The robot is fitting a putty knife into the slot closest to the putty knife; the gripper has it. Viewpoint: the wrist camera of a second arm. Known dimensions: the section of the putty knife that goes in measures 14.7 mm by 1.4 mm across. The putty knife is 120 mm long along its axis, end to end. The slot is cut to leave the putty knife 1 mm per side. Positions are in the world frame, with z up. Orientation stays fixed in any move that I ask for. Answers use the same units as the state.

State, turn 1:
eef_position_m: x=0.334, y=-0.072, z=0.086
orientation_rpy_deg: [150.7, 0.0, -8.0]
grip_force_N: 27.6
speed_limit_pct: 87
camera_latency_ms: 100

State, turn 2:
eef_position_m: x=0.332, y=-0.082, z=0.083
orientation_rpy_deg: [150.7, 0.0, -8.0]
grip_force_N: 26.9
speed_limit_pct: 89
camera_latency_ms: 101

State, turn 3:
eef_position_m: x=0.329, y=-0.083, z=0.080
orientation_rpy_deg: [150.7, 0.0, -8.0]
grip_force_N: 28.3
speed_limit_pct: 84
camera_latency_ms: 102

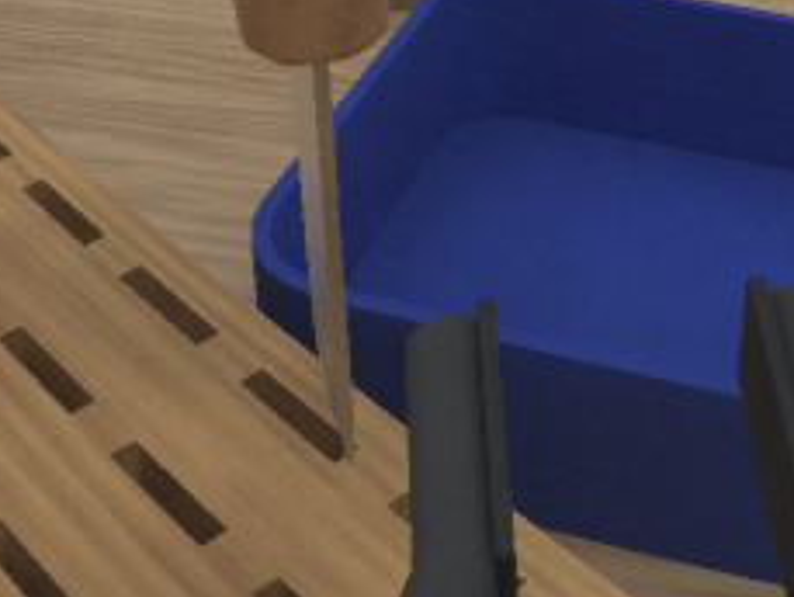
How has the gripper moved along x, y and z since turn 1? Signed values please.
x=-0.005, y=-0.011, z=-0.006
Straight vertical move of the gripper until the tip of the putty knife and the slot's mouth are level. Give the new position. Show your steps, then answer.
Now at x=0.329, y=-0.083, z=0.080
Move by x=0.000, y=0.000, z=-0.002
x: 0.329 + 0.000 = 0.329
y: -0.083 + 0.000 = -0.083
z: 0.080 - 0.002 = 0.078
So: x=0.329, y=-0.083, z=0.078
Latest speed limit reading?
84%
